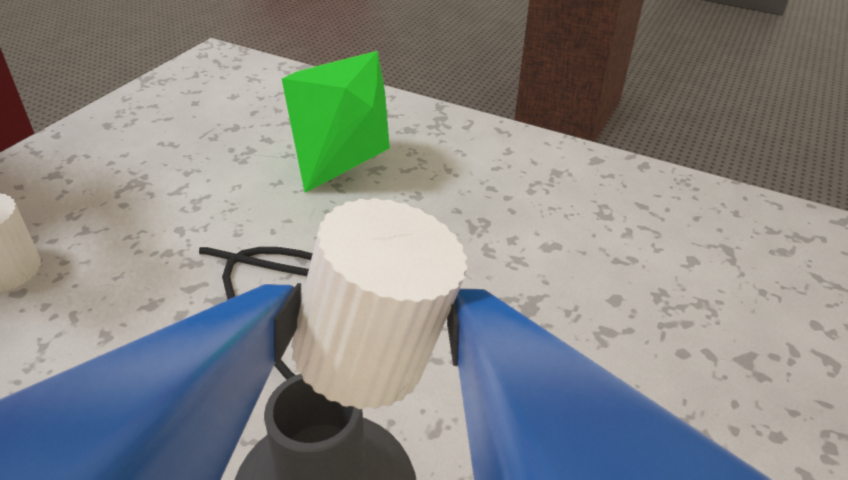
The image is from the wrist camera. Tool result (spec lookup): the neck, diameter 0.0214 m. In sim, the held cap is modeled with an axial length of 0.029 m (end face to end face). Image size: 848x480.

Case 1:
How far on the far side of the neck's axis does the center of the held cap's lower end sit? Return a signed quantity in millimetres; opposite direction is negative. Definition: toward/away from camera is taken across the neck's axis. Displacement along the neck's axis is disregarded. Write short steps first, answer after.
Leading end at (358, 353), neck at (313, 408)
Gap along the axis ≈ 19.3 mm
Pushed straight on, it lands at (361, 411)
Its miss has a component of 9.0 px towards the camera
Scale that way ≈ 3.77 px/mm
Offset = 9.0 / 3.77 = 2.4 mm
Final answer: -2.4

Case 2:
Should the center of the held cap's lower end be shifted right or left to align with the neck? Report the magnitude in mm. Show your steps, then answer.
Leading end at (358, 353), neck at (313, 408)
Gap along the axis ≈ 19.3 mm
Pushed straight on, it lands at (361, 411)
Its miss has a component of 48.0 px right
Scale that way ≈ 4.61 px/mm
Offset = 48.0 / 4.61 = 10.4 mm
Final answer: 10.4 mm left

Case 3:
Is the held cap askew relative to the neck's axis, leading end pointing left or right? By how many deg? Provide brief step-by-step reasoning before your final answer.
Leading end at (358, 353)
20 mm back along its center line: (382, 282)
If it were straight, that would be at (354, 281)
The difference has a component of 27.6 px right
At about 5.47 px/mm, that's 27.6 / 5.47 = 5.0 mm
Its back end leans asin(5.0 / 20) = 14° that way, so its leading end points left
Final answer: 14 degrees left

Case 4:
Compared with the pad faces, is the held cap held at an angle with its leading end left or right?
left
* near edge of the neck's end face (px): (316, 448)
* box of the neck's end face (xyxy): [265, 371, 360, 448]
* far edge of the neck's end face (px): (311, 371)
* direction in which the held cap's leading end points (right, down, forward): [-0.27, 0.75, 0.60]
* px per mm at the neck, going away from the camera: 3.8
